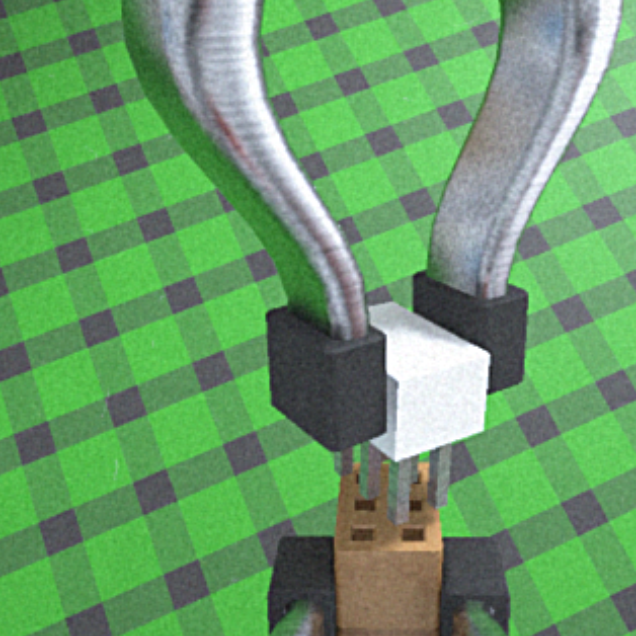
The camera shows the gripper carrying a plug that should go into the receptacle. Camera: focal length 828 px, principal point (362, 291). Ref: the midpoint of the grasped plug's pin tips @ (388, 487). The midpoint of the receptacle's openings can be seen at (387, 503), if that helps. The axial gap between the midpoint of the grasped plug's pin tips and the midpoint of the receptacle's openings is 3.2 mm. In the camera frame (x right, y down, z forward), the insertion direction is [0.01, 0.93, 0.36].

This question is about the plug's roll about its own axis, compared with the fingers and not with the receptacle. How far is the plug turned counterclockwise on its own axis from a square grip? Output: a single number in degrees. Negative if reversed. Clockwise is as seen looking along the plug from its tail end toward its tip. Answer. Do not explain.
-1
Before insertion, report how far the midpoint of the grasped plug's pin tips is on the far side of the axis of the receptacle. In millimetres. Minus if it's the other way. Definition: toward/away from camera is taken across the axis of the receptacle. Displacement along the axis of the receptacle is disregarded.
0.0
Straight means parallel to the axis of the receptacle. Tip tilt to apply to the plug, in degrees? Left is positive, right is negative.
-2°
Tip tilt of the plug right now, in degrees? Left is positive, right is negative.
+2°
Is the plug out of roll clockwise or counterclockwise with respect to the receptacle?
counterclockwise
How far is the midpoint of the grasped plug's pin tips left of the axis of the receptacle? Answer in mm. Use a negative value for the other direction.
-0.1
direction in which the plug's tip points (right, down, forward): [-0.03, 0.93, 0.35]
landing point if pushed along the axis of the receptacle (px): (388, 503)
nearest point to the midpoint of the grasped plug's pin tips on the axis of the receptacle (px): (387, 487)
